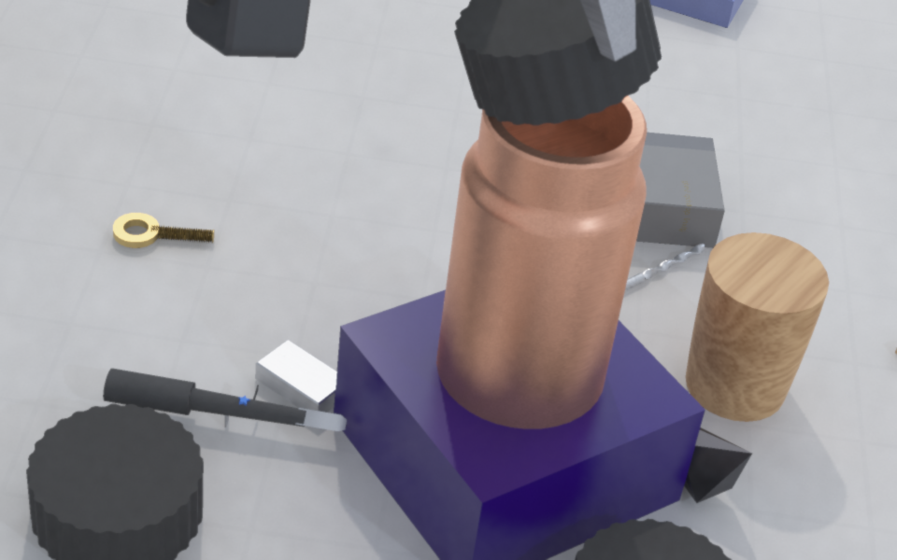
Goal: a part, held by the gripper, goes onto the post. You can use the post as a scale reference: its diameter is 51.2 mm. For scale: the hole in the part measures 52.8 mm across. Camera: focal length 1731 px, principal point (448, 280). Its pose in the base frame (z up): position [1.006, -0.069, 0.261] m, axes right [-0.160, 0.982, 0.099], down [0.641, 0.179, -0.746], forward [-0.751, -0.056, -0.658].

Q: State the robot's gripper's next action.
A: Tilt the part's back end 22 degrees right and 3 degrees to the near side, pivoting on its leading end. Move the part 1.8 mm right and 4.9 mm to the near side. Then slide it straight on.

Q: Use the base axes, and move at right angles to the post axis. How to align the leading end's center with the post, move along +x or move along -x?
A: +x

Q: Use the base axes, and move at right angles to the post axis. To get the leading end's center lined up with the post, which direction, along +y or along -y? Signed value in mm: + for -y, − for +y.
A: -1.8

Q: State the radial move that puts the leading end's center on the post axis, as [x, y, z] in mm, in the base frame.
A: [4.9, 1.8, 0.0]

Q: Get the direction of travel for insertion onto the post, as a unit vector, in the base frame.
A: [0.00, 0.00, -1.00]

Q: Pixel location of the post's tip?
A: (565, 115)

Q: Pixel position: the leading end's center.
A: (566, 72)

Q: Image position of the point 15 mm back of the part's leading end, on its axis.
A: (555, 30)

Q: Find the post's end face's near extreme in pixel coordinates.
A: (557, 162)

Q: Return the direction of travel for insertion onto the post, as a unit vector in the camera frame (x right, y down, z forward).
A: [-0.10, 0.75, 0.66]

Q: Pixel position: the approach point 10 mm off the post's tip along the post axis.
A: (570, 89)

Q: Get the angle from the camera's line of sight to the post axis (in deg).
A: 55

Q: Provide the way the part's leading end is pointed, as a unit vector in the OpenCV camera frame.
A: [0.27, 0.79, 0.55]

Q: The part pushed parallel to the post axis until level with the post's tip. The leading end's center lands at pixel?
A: (561, 105)

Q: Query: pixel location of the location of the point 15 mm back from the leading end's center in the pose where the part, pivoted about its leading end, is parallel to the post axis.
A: (574, 31)

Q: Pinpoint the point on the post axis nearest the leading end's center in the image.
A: (571, 82)
